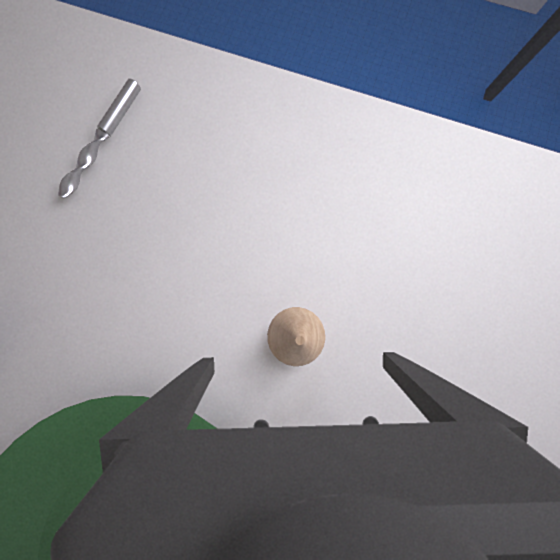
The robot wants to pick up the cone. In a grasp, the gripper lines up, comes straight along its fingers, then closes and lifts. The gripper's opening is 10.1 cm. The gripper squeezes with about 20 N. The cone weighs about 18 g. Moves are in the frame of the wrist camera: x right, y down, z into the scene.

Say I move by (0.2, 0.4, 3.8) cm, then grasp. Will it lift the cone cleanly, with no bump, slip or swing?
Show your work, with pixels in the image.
Open fingertips: (229, 354) and (364, 350)
Their height above the table: 2.4 cm
Way in: clear.
The fingers overlap it by 0.9 cm from their tips.
They meet a corner or a slope.
That's too steep for friction to hold.
Answer: No.
